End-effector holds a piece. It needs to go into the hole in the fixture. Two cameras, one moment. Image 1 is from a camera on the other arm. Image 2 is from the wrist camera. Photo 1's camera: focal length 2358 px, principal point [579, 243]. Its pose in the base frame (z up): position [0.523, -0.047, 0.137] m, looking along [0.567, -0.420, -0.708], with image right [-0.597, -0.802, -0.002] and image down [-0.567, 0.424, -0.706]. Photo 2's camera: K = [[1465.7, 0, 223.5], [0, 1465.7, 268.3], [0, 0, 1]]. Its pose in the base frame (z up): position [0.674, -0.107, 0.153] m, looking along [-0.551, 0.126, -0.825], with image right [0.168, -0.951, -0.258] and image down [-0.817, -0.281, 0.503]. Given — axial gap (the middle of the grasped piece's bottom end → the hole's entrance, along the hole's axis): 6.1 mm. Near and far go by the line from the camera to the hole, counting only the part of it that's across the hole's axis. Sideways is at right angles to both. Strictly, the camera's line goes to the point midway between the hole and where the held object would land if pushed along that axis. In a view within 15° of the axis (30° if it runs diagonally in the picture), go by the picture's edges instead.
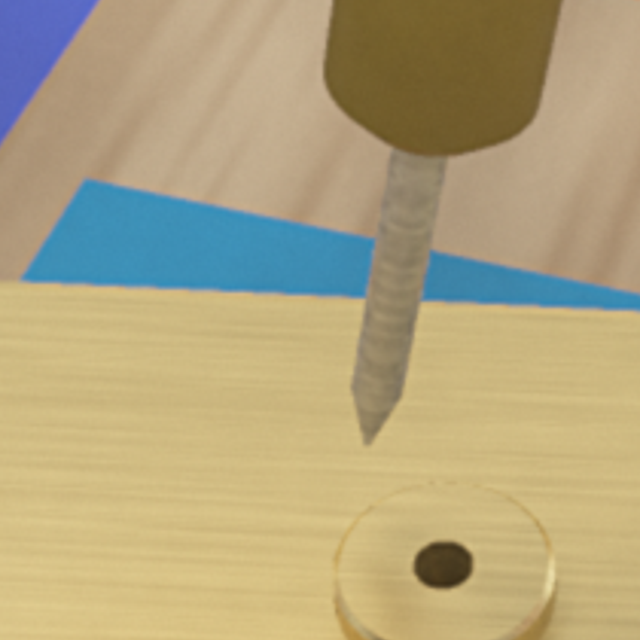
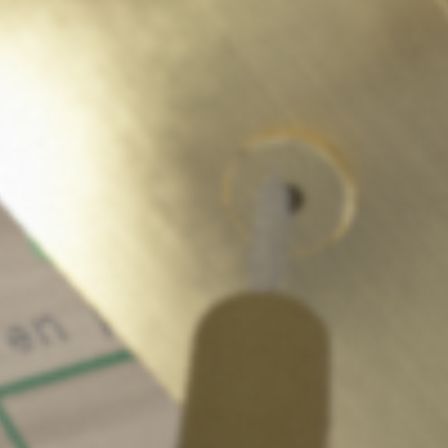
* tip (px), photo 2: [275, 170]
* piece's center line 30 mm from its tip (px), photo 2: [259, 367]
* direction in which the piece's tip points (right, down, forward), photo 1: [-0.18, 0.75, 0.64]
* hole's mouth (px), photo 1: [443, 564]
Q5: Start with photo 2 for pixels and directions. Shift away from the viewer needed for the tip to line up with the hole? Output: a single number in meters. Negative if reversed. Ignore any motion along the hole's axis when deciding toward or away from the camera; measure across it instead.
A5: 0.0059
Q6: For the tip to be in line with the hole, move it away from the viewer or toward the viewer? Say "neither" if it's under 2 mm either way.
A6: away
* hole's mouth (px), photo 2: [286, 198]
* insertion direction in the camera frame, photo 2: [0.26, -0.50, 0.83]
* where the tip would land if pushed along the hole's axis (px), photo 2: [289, 143]
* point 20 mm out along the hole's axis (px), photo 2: [238, 299]
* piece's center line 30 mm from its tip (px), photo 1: [439, 40]
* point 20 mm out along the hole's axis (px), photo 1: [427, 340]
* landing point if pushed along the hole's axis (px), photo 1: [373, 507]
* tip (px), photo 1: [367, 444]
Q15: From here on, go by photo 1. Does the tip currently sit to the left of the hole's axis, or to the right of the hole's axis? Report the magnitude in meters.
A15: left, 0.0039 m
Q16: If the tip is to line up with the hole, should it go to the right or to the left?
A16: right
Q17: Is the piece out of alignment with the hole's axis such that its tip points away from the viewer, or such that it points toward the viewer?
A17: toward
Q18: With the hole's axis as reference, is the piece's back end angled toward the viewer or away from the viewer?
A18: away
